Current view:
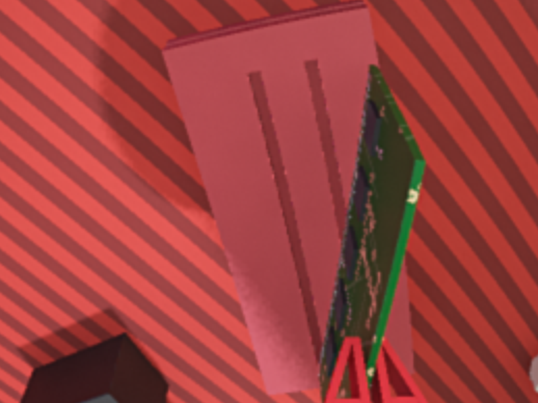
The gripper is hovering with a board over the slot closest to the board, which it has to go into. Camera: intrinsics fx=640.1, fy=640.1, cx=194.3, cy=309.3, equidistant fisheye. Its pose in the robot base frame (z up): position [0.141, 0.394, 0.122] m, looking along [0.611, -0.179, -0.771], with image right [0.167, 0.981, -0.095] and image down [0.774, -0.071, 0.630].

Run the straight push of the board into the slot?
No. Turn the board 17° counterclockwise, as seen from its rear end. Then push it straight in.
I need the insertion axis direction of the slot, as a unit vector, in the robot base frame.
[0.00, 0.00, -1.00]
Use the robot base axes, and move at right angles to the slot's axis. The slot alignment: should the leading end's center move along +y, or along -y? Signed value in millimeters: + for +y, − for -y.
-0.2
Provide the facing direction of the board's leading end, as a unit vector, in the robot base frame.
[0.00, 0.00, -1.00]
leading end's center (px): x=346, y=237
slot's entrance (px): x=343, y=230
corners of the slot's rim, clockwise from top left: x=305, y=67, x=317, y=64, x=368, y=355, x=359, y=356
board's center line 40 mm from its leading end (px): x=365, y=356
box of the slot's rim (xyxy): [305, 64, 368, 356]
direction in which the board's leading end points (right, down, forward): [0.09, -0.63, 0.77]
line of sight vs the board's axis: 33°
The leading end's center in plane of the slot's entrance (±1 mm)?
no
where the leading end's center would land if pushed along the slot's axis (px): x=344, y=230
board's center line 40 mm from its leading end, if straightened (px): x=365, y=356
